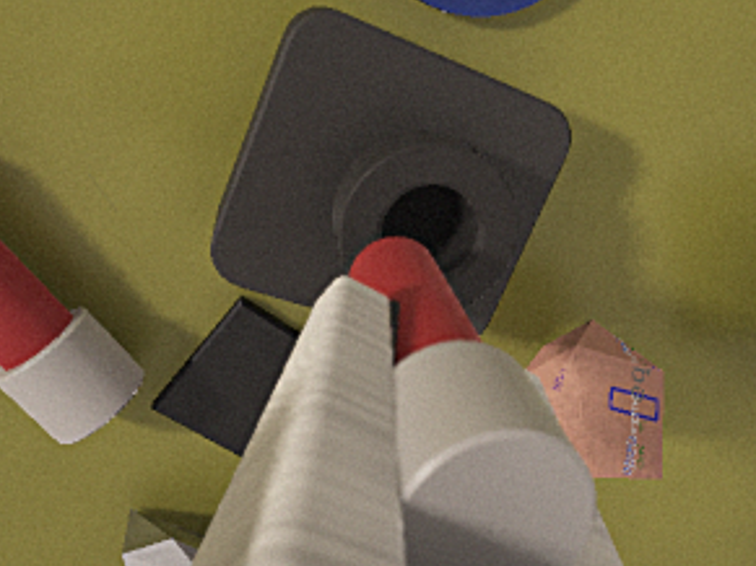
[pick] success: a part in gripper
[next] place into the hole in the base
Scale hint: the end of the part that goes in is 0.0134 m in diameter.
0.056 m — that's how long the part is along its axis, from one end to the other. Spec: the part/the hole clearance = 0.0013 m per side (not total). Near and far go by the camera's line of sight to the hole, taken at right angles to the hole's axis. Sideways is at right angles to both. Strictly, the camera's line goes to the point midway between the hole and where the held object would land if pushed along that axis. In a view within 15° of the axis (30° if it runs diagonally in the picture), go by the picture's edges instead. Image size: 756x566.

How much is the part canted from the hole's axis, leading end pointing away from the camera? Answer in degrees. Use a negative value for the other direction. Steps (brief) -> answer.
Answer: If it were straight, the part would be seen about 24° from end-on
It's seen about 24° from end-on
Its rear end leans 24 - 24 = 0°
=> 0
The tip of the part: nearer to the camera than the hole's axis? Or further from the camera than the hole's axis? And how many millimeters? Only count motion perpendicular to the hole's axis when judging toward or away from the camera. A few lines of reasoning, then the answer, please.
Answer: Leading end at [392, 275], hole at [431, 234]
Gap along the axis ≈ 6.6 mm
Pushed straight in, it lands at [385, 260]
Its miss has a component of 1.2 px further from the camera
Scale that way ≈ 5.73 px/mm
Offset = 1.2 / 5.73 = 0.2 mm
=> Further, 0.2 mm
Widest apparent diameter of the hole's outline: 99 px
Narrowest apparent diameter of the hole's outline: 91 px
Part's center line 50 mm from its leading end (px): [479, 484]
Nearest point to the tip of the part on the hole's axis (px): [440, 248]
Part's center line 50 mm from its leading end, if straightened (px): [482, 488]
